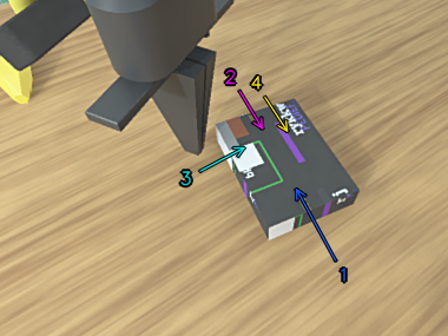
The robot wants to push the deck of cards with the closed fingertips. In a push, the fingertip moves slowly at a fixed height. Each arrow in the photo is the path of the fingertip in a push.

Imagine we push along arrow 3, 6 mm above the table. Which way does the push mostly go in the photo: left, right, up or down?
right

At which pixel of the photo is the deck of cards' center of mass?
(282, 163)

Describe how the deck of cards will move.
It slides, and turns clockwise by about 20° (seen from above).
